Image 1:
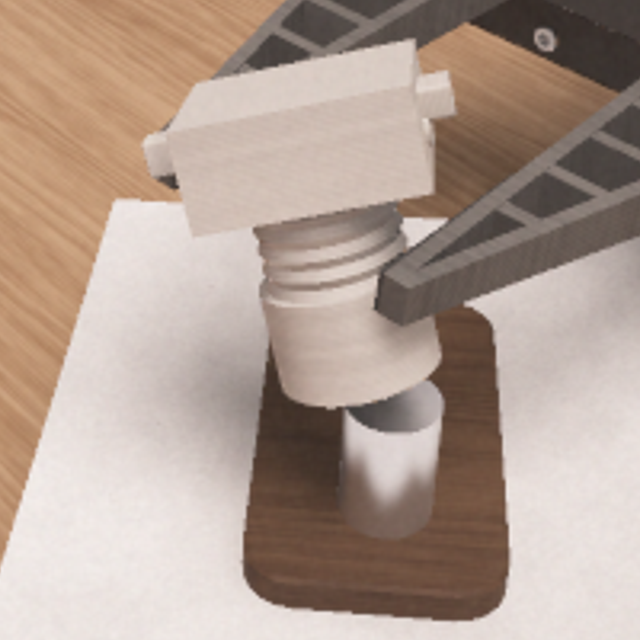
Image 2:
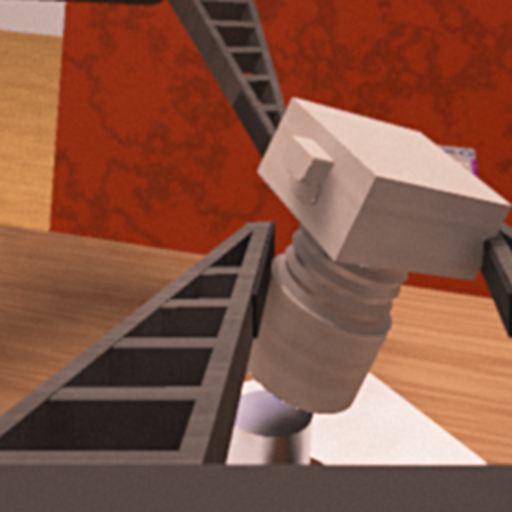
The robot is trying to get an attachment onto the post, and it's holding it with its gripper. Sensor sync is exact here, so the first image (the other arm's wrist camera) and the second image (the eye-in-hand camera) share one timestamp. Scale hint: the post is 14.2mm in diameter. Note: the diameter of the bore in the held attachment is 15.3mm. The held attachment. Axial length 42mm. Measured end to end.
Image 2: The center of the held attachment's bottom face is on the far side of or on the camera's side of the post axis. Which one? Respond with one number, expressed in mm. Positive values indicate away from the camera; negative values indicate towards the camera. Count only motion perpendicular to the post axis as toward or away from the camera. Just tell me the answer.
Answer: 3.6
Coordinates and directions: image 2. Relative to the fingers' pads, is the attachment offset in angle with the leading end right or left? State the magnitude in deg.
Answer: left, 26°
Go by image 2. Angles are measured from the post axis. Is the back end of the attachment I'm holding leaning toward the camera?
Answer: Yes.
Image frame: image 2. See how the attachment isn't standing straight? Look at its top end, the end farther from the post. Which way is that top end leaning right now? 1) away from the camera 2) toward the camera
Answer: 2
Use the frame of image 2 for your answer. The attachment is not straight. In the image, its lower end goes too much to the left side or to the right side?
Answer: left
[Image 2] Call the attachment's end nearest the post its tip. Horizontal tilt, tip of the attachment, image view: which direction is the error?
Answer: Left
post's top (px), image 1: [393, 400]
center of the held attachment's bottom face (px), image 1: [361, 370]
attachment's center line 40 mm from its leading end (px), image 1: [298, 98]
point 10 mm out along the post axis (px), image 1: [398, 345]
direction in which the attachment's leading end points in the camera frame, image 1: [0.23, 0.93, 0.28]
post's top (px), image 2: [271, 412]
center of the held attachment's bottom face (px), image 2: [295, 367]
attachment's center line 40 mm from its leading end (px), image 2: [396, 161]
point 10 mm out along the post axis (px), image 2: [275, 353]
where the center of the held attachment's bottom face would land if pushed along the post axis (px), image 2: [292, 402]
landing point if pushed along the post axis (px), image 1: [359, 403]
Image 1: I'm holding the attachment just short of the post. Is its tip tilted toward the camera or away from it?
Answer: Toward the camera.
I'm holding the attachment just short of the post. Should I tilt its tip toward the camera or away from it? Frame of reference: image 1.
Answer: Away from the camera.
